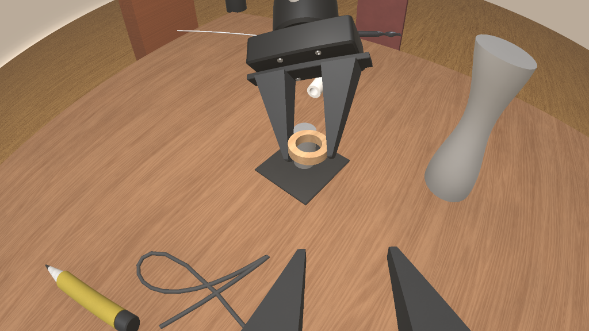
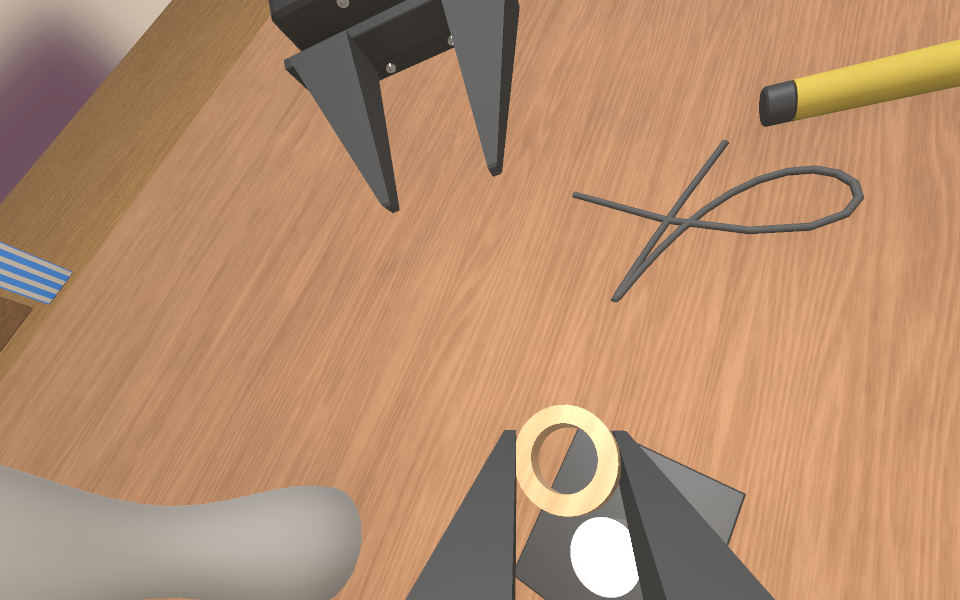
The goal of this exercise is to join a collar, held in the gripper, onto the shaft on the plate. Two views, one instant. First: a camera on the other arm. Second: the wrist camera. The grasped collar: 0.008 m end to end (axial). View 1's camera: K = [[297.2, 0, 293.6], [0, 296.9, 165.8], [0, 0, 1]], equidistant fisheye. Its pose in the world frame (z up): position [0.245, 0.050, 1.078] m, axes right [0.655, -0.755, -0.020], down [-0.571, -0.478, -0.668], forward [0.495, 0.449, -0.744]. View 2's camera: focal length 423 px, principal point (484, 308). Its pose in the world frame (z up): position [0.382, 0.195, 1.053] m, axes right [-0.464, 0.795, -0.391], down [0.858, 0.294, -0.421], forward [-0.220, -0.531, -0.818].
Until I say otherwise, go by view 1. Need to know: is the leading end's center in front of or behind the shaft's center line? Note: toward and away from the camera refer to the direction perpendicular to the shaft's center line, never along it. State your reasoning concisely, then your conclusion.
Leading end at (308, 150), shaft at (304, 130)
Gap along the axis ≈ 2.4 mm
Pushed straight on, it lands at (308, 152)
Its miss has a component of 22.5 px toward the viewer
Scale that way ≈ 0.79 px/mm
Offset = 22.5 / 0.79 = 28.5 mm
=> In front
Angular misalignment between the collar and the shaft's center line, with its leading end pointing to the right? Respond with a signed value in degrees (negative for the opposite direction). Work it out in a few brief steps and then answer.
Leading end at (308, 150)
10 mm back along its center line: (308, 141)
If it were straight, that would be at (308, 142)
The difference has a component of 0.1 px to the right
At about 1.24 px/mm, that's 0.1 / 1.24 = 0.1 mm
Its tail end leans asin(0.1 / 10) = 1° that way, so its leading end points to the left
=> -1
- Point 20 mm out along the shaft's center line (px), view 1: (304, 112)
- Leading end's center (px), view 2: (569, 460)
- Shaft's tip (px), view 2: (604, 555)
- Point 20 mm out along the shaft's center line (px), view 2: (592, 560)
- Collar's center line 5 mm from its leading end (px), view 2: (565, 458)
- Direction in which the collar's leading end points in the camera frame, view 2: [0.40, 0.39, 0.83]
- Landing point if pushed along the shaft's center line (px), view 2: (571, 461)
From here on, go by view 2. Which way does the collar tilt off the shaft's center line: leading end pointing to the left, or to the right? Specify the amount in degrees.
0°
